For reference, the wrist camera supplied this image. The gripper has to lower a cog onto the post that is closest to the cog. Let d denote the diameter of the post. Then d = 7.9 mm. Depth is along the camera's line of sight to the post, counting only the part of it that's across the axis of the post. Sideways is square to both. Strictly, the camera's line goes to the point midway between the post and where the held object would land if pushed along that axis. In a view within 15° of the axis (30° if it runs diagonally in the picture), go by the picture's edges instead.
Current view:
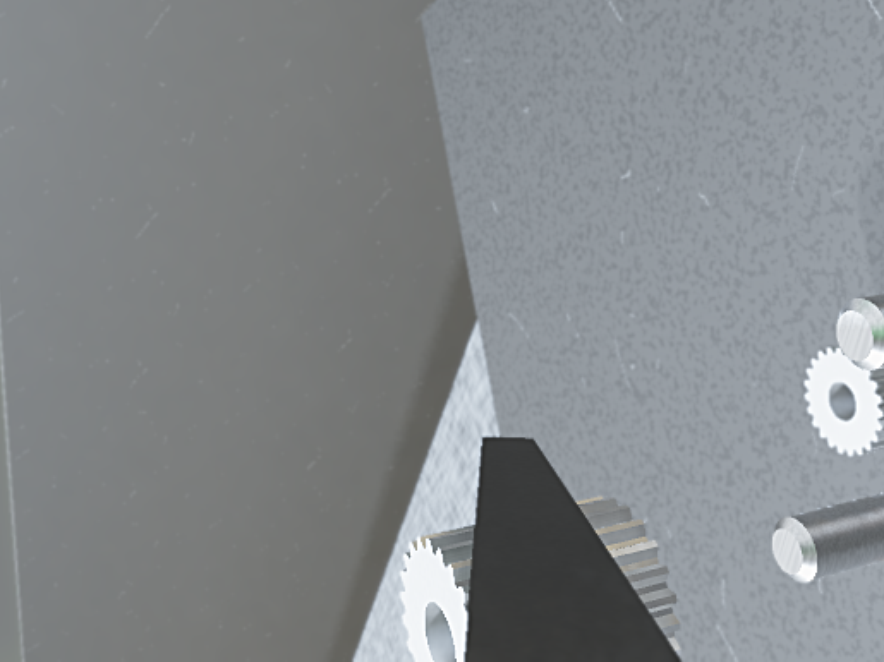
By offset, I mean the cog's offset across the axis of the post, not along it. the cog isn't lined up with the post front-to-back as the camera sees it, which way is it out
back, away from the camera

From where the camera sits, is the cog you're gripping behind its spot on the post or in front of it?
Behind

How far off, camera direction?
2 mm too far from the camera.
